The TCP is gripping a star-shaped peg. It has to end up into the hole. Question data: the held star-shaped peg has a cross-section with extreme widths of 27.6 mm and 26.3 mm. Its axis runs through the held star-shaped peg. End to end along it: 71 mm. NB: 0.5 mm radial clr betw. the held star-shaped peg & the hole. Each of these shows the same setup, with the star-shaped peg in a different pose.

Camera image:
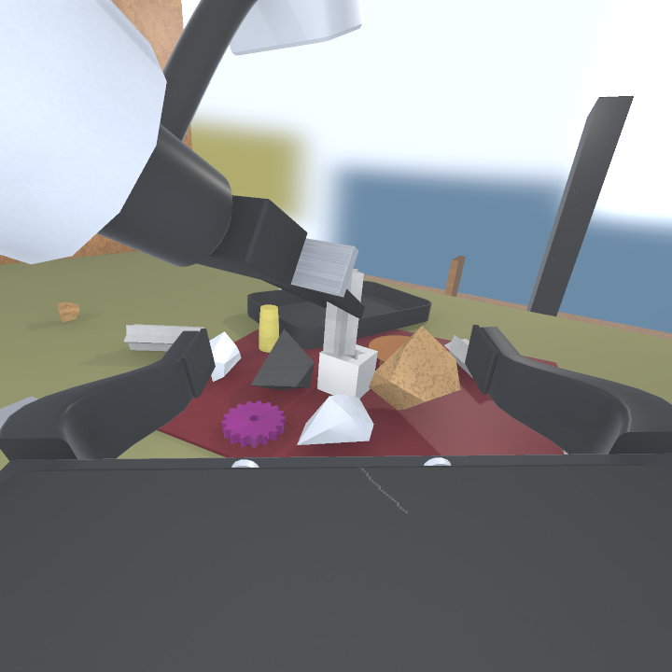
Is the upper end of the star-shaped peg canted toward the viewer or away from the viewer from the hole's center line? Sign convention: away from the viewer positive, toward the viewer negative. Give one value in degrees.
0
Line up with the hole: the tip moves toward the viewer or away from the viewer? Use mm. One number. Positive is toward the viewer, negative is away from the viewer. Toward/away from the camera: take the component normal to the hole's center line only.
-3.4

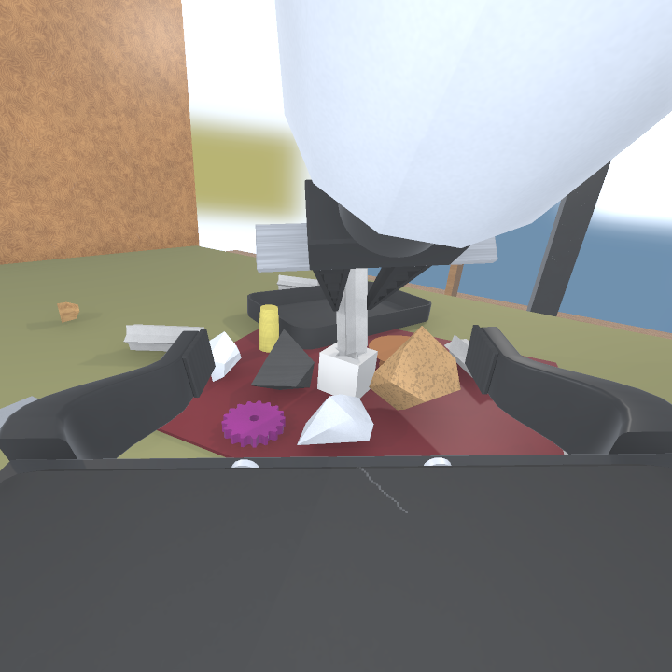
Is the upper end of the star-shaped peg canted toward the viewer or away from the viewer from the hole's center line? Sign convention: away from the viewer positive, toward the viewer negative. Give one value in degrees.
3
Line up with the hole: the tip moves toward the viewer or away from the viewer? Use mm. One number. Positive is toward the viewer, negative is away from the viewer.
-1.9

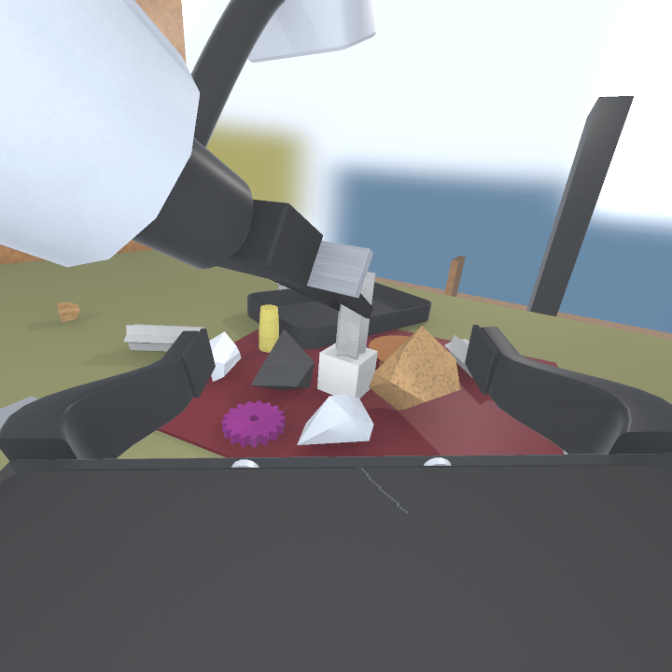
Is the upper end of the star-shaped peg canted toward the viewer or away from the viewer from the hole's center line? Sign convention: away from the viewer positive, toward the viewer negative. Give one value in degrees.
0
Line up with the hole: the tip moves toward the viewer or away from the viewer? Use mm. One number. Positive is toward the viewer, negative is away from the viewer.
0.0

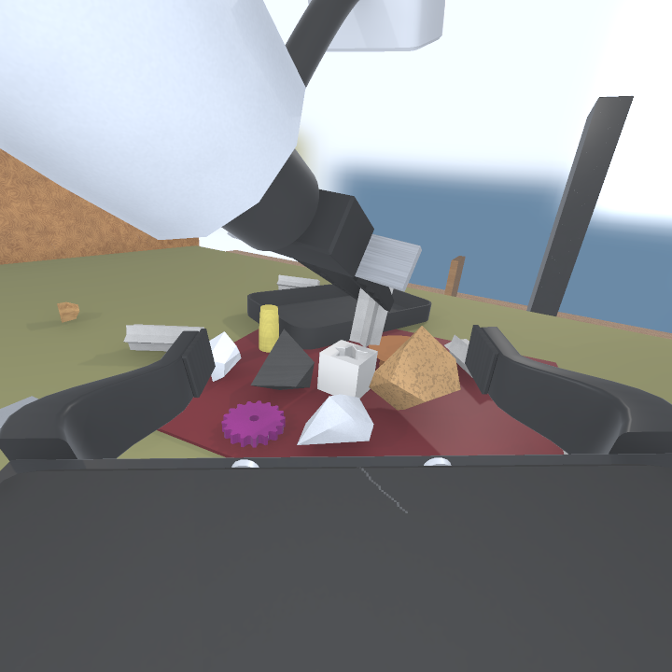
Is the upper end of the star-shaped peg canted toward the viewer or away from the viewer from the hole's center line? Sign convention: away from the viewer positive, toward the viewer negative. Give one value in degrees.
-1
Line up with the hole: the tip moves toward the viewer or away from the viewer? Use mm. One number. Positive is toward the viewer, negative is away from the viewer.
14.4

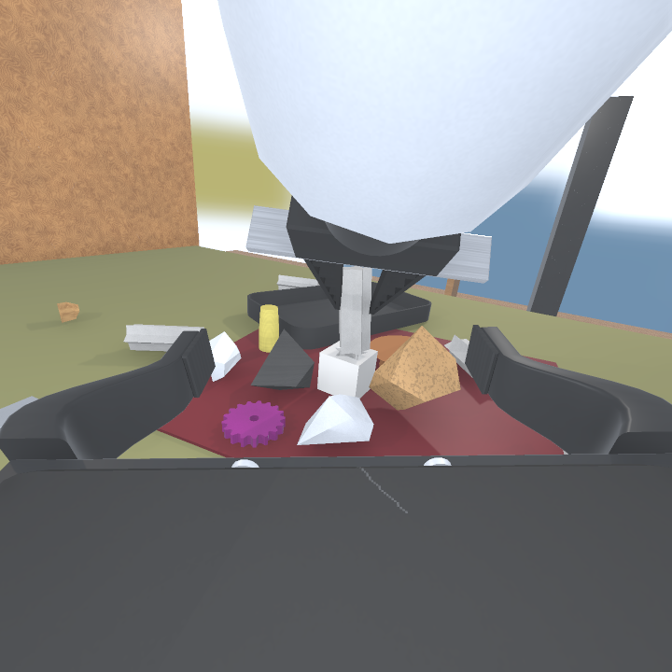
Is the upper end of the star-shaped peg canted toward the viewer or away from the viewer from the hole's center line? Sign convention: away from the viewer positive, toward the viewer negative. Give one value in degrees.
3
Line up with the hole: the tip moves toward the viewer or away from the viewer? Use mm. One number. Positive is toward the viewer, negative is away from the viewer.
-2.5

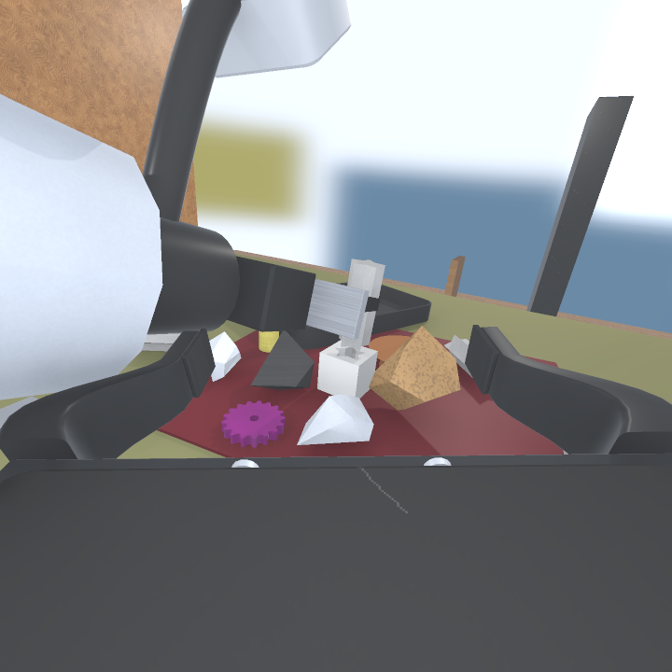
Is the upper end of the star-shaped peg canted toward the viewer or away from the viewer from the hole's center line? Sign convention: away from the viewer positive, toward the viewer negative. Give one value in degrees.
-1
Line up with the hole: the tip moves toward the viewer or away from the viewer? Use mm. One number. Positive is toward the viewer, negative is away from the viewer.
-1.2
